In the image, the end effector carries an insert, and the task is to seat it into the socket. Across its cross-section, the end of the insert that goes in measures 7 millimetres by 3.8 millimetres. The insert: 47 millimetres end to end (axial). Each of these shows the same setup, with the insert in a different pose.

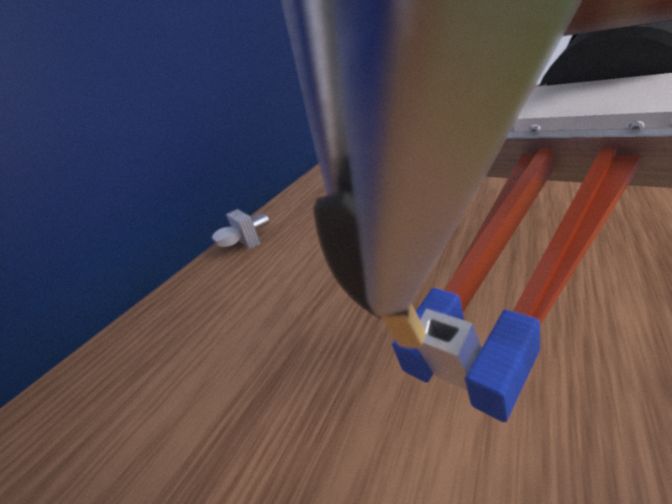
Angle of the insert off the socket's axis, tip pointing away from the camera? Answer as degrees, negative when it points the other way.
0
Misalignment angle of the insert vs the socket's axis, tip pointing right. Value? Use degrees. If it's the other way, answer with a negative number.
-1
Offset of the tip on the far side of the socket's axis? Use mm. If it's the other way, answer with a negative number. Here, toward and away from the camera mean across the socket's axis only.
-1
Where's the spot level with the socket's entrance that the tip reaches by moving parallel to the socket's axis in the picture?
x=415, y=346
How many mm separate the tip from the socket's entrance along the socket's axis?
1 mm

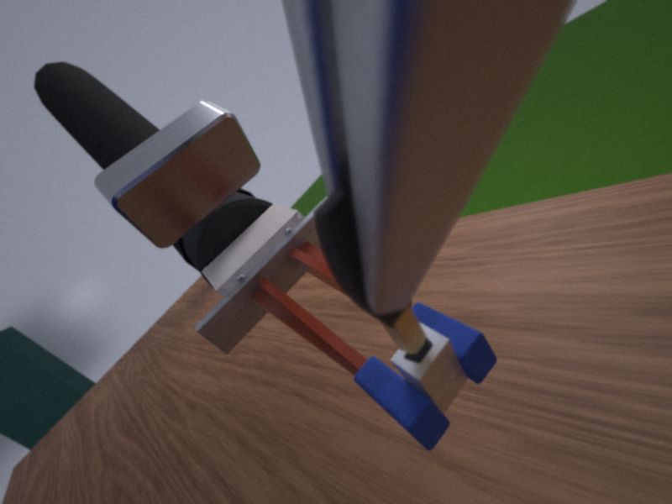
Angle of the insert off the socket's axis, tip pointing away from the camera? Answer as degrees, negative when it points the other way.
0
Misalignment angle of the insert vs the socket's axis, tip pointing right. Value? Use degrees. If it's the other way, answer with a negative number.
0
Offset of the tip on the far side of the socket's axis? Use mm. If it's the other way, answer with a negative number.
0
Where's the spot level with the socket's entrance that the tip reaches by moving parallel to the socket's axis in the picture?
x=418, y=349
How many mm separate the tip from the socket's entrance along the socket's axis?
2 mm

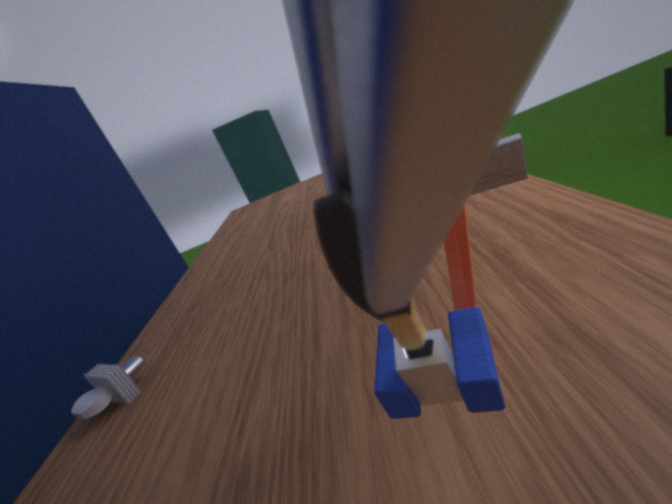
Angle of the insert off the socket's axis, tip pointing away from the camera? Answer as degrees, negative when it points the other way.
0
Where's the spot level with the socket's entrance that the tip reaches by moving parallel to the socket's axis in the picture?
x=418, y=349
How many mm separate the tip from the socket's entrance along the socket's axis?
2 mm

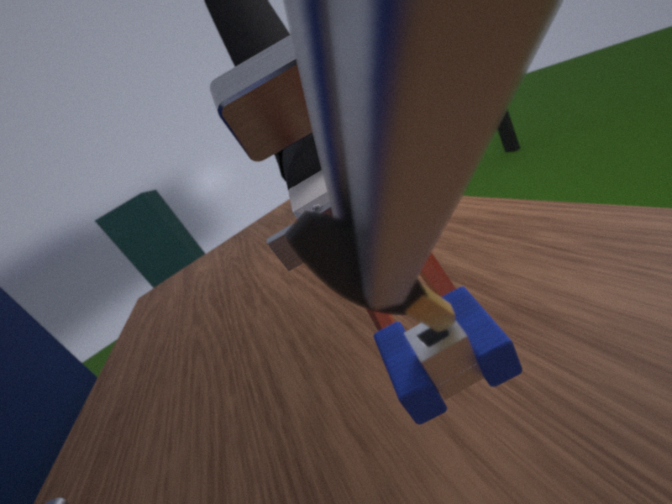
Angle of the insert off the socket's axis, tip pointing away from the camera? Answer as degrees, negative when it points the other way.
3
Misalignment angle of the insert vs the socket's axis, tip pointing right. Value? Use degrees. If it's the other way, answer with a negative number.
19
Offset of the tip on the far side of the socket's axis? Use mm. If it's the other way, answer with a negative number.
1
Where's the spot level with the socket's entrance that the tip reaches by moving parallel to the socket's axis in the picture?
x=449, y=325
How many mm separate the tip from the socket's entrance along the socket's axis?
1 mm

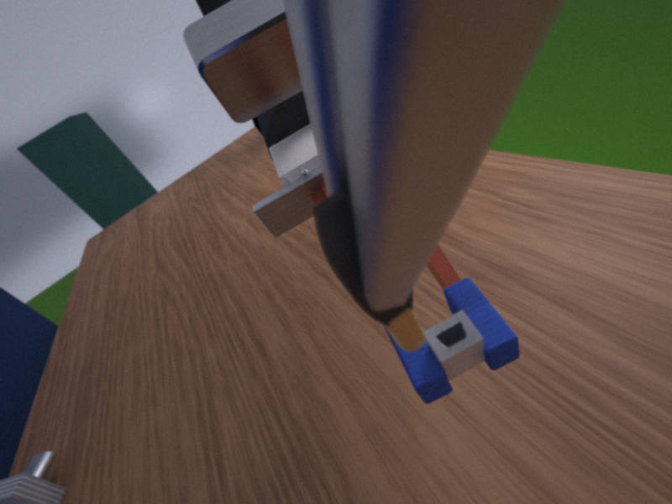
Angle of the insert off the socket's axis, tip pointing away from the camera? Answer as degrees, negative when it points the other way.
-13
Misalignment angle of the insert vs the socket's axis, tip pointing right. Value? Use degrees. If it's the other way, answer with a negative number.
3
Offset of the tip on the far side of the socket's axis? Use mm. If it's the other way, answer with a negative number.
-2
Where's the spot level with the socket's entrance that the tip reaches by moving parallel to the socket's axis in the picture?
x=421, y=354
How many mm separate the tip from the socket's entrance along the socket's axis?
8 mm

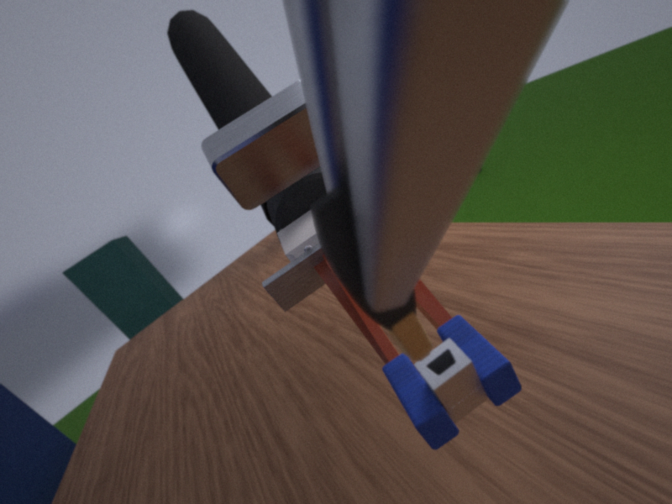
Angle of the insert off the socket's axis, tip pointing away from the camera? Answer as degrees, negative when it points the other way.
-3
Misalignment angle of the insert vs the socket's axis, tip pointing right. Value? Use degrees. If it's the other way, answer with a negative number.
0
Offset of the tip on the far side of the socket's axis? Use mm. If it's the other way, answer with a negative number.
-3
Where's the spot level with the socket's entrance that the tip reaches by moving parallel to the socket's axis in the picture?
x=437, y=378
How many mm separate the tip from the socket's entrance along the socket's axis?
13 mm
